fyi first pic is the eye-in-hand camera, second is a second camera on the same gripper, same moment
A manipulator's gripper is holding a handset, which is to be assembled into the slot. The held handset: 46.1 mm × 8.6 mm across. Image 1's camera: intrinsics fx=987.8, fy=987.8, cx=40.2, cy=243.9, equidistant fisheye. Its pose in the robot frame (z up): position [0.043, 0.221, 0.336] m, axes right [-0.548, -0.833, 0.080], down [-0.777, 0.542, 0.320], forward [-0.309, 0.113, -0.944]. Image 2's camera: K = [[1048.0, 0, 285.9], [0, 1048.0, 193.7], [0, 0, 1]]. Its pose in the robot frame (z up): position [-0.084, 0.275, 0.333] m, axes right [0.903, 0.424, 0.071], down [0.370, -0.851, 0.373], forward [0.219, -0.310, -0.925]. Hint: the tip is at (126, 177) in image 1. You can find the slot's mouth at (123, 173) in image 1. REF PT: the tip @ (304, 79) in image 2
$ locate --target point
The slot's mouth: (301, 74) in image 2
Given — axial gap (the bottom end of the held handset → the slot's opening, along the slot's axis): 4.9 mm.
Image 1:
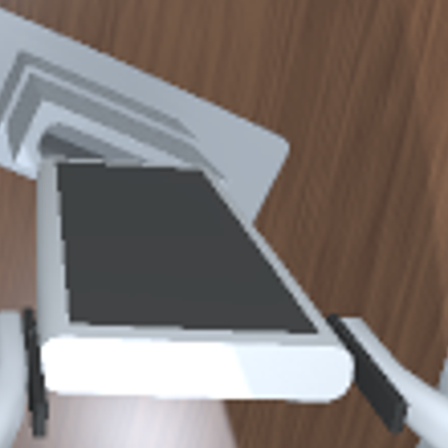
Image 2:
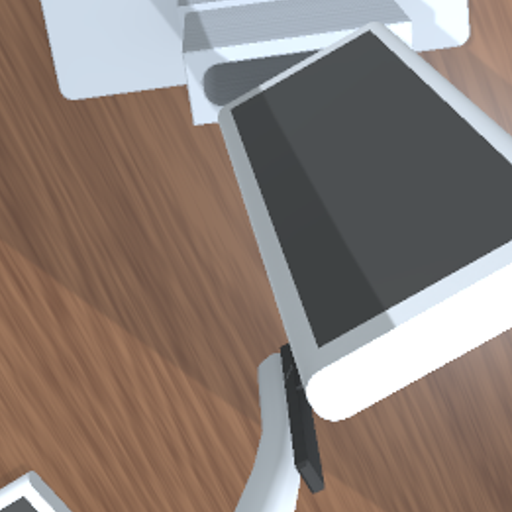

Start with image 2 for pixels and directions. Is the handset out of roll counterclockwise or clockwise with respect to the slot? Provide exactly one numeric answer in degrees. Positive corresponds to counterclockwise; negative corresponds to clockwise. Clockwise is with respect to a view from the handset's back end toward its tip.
+21
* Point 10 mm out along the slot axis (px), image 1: (130, 182)
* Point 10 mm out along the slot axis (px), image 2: (305, 85)
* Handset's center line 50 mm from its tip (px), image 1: (146, 229)
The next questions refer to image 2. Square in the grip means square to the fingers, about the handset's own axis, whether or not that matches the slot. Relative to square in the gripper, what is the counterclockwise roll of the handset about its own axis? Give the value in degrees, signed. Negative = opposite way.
0
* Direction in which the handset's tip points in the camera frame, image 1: [0.00, -0.29, 0.96]
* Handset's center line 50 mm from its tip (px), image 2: (348, 145)
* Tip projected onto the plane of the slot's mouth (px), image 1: (122, 172)
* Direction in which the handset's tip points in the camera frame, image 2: [-0.15, -0.36, 0.92]
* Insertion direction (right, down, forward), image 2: [-0.07, -0.37, 0.93]
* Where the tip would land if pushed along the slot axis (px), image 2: (302, 74)
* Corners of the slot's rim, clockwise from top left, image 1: (50, 119), (211, 189), (193, 224), (33, 156)
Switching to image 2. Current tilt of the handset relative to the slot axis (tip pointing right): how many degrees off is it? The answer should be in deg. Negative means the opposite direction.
-5
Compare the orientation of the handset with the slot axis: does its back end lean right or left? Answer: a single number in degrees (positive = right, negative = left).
+5
